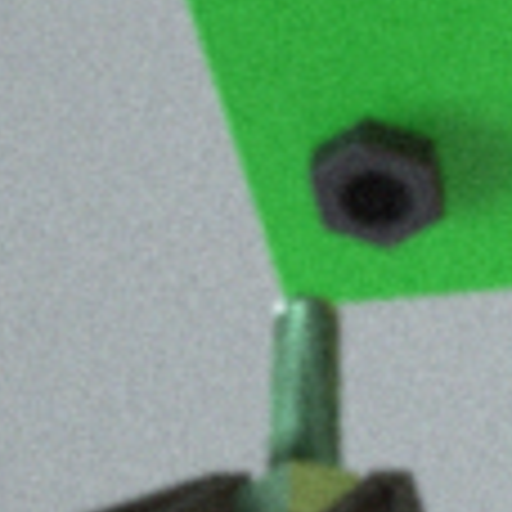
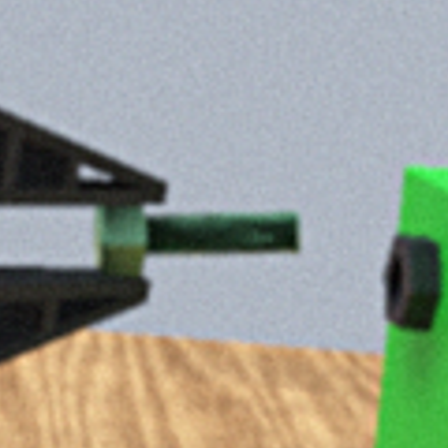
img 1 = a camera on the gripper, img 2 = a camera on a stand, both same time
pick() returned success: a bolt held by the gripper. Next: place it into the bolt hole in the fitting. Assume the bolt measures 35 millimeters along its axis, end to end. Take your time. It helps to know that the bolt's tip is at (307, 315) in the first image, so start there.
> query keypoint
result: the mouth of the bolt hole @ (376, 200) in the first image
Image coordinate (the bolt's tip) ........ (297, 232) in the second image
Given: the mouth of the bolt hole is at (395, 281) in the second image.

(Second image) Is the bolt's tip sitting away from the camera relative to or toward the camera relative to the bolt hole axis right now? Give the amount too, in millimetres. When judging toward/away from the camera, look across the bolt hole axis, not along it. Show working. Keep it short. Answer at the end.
The second image: leading end at (297, 232), bolt hole at (395, 281)
The first image: leading end at (307, 315), bolt hole at (376, 200)
Let g be the gap along the axis, d the offset away from the second image's camera, and s the offset downward in the second image
s ≈ -7.3 mm
In the second image it looks 17.5 mm out along the axis: 0.96 g + 0.28 d = 17.5
In the first image it looks 14.8 mm out along the axis: 0.64 g + 0.7 d - 0.33 s = 14.8
Solving: g = 17.8 mm, d = 1.4 mm
Answer: away, 1.4 mm
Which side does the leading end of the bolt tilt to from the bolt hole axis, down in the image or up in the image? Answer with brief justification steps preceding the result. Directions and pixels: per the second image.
Leading end at (297, 232)
30 mm back along its center line: (124, 235)
If it were straight, that would be at (127, 221)
The difference has a component of 14.6 px down in the image
At about 5.86 px/mm, that's 14.6 / 5.86 = 2.5 mm
Its back end leans asin(2.5 / 30) = 5° that way, so its leading end points up in the image
Answer: up
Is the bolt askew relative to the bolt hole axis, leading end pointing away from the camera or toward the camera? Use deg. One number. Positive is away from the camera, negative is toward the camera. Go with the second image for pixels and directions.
-4
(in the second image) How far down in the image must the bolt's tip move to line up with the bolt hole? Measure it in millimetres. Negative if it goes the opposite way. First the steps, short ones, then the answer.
Leading end at (297, 232), bolt hole at (395, 281)
Gap along the axis ≈ 17.8 mm
Pushed straight in, it lands at (396, 239)
Its miss has a component of 42.2 px up in the image
Scale that way ≈ 5.75 px/mm
Offset = 42.2 / 5.75 = 7.3 mm
Answer: +7.3
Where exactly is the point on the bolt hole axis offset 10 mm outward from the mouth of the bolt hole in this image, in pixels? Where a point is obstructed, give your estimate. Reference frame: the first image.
(368, 251)
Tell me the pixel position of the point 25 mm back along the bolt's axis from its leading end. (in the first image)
(304, 484)
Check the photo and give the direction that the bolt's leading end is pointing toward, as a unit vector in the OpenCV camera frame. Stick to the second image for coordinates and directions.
[0.98, -0.03, 0.18]
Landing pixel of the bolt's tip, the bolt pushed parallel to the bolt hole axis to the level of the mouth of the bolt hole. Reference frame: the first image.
(324, 219)
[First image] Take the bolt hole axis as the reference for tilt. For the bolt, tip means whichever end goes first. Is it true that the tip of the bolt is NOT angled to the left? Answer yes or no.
no
